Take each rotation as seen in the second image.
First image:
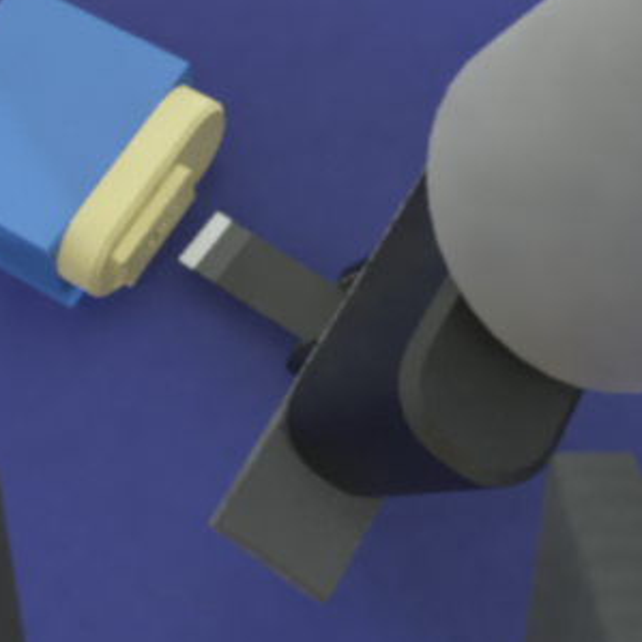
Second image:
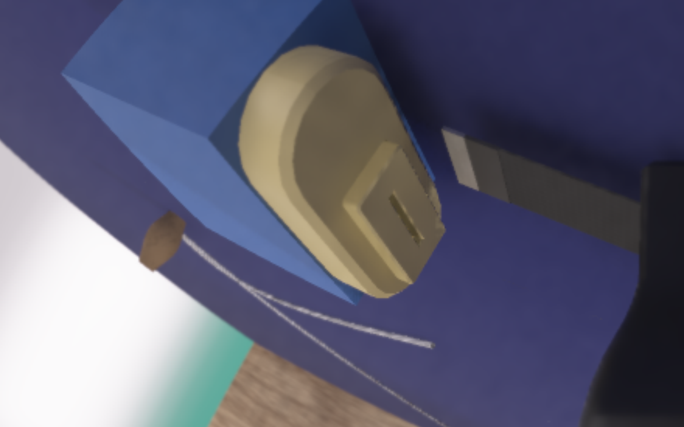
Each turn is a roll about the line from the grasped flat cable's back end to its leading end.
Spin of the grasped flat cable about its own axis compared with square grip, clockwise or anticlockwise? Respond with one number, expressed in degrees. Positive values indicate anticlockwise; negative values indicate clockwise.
-1
